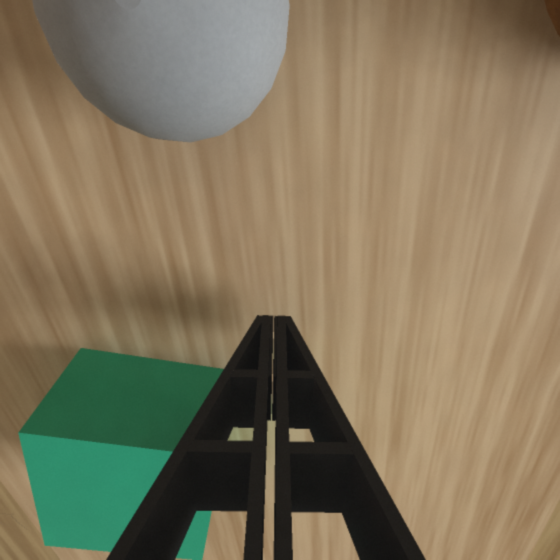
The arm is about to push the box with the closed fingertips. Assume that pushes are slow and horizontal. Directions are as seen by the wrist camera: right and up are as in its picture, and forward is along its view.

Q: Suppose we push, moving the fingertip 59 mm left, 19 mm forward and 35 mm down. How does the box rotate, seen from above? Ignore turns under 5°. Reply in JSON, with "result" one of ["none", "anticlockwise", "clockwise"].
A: {"result": "anticlockwise"}

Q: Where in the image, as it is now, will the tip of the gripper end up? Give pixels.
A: (111, 423)

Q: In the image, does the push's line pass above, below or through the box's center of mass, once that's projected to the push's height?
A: Above it
